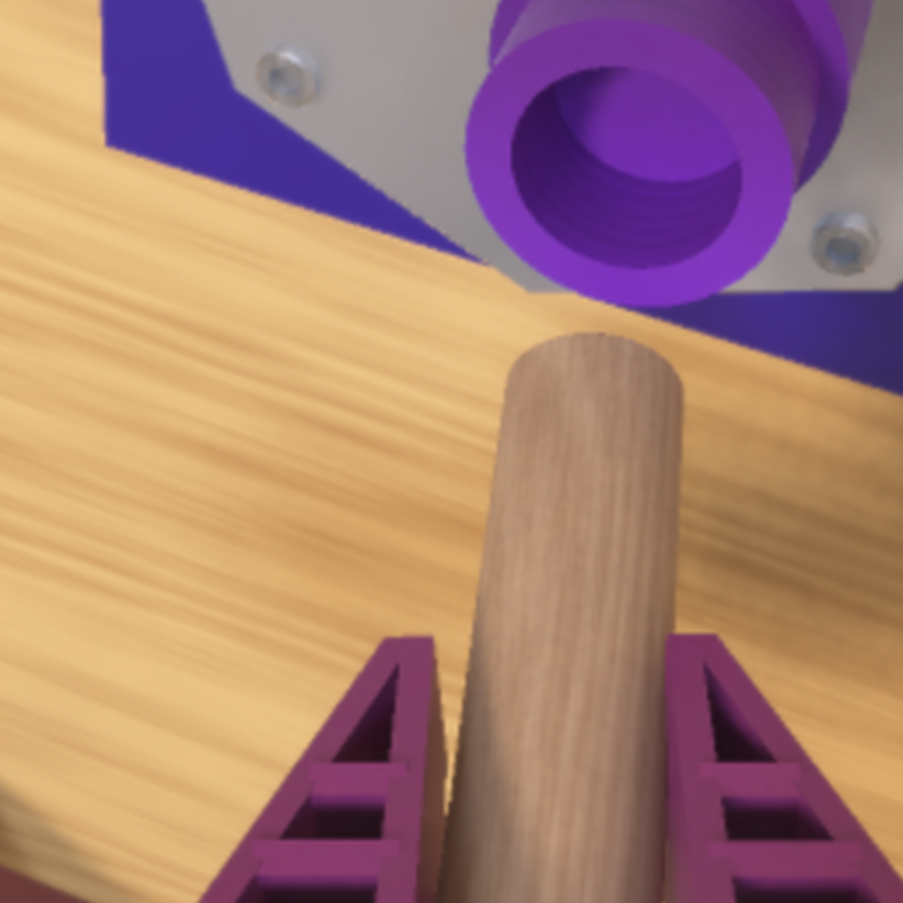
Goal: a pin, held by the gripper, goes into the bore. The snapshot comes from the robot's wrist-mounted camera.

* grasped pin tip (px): (595, 384)
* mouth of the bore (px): (623, 172)
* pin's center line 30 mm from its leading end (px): (562, 751)
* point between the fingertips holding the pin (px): (550, 697)
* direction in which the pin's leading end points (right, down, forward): [0.13, -0.78, 0.61]
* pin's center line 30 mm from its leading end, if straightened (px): (475, 699)
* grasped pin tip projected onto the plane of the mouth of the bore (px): (606, 354)
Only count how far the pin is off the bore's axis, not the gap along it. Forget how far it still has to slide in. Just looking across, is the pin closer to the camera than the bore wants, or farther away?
farther away
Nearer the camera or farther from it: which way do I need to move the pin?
Nearer the camera.
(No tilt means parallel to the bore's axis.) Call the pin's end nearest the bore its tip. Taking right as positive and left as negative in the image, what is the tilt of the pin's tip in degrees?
-12°
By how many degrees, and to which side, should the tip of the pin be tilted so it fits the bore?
12° to the right
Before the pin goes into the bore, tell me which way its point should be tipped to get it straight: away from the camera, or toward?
Away
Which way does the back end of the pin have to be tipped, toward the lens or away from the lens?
Toward the lens
